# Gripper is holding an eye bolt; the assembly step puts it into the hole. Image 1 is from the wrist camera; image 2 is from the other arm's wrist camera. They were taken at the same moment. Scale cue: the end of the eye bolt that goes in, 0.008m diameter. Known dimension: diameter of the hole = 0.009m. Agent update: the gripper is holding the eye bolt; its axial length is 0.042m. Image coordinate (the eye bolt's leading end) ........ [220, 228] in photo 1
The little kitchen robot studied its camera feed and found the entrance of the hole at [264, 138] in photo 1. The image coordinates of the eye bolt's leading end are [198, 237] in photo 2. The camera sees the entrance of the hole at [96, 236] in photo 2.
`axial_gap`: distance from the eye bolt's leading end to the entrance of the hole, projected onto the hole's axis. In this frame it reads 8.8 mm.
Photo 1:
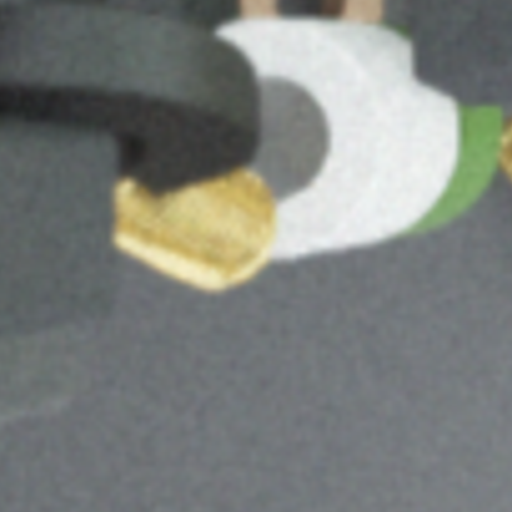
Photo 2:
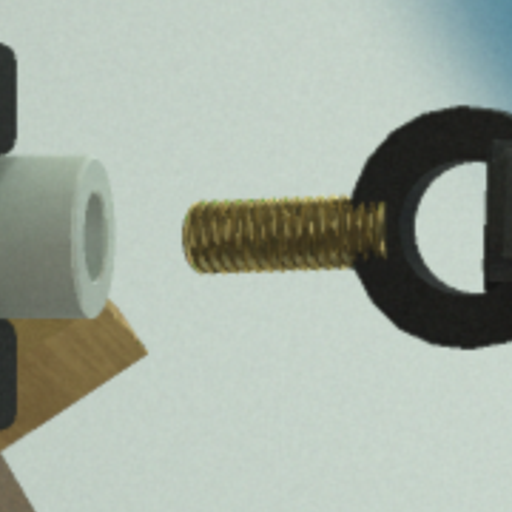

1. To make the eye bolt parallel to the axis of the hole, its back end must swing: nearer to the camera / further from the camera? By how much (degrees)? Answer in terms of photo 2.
further, 16°
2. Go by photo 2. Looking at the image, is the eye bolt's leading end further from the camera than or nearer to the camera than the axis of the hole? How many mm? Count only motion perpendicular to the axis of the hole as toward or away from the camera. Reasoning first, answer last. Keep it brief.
Photo 2: tip at [198, 237], hole at [96, 236]
Photo 1: tip at [220, 228], hole at [264, 138]
Let g be the gap along the axis, d the offset away from photo 2's camera, and s the offset downward in photo 2
s ≈ 0.1 mm
In photo 2 it looks 9.9 mm out along the axis: 0.97 g + 0.23 d = 9.9
In photo 1 it looks 5.7 mm across the axis (down is positive): 1.0 d + 0.04 s = 5.7
Solving: g = 8.9 mm, d = 5.7 mm
So: further, 5.7 mm
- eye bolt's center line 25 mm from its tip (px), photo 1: [51, 130]
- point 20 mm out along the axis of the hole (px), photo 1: [137, 148]
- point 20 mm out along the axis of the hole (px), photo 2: [303, 236]
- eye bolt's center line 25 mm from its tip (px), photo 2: [429, 229]
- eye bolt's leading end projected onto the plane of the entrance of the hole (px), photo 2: [110, 237]
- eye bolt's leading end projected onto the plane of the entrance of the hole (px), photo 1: [272, 221]
